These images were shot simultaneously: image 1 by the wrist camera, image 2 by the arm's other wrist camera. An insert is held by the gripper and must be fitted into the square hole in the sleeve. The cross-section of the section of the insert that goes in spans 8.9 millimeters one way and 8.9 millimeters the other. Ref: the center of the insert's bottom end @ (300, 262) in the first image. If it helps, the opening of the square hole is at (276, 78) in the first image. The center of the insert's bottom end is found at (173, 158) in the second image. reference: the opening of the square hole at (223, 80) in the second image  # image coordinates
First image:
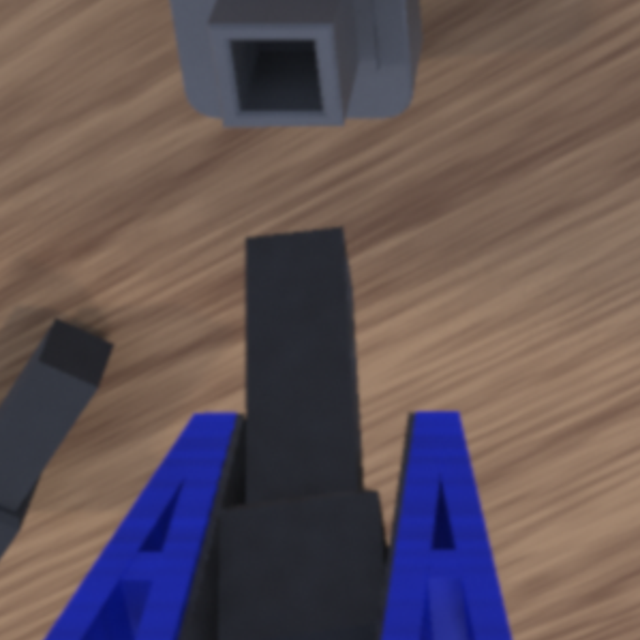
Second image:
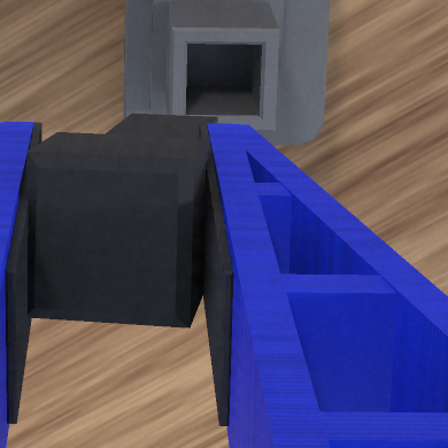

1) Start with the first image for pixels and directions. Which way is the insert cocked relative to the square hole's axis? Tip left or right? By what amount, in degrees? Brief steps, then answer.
Tip at (300, 262)
30 mm back along its center line: (309, 546)
If it were straight, that would be at (241, 504)
The difference has a component of 78.6 px right
At about 12.64 px/mm, that's 78.6 / 12.64 = 6.2 mm
Its tail end leans asin(6.2 / 30) = 12° that way, so its tip points left
So: left, 12°
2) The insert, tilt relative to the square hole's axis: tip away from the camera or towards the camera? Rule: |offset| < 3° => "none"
towards
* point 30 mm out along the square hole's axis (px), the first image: (222, 253)
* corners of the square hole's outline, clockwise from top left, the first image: (228, 42), (314, 41), (322, 113), (239, 113)
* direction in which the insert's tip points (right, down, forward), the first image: [-0.16, -0.69, 0.71]
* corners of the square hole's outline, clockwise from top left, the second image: (187, 44), (262, 45), (259, 116), (185, 115)
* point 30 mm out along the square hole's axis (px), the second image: (243, 165)
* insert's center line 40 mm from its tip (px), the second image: (110, 236)
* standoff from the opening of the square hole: 30.4 mm
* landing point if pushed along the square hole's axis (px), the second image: (165, 73)
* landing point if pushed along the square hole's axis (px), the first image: (344, 84)
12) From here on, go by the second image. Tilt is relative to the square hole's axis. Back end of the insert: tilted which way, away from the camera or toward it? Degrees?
Toward the camera, 13°
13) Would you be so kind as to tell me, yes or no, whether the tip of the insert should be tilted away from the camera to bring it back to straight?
No
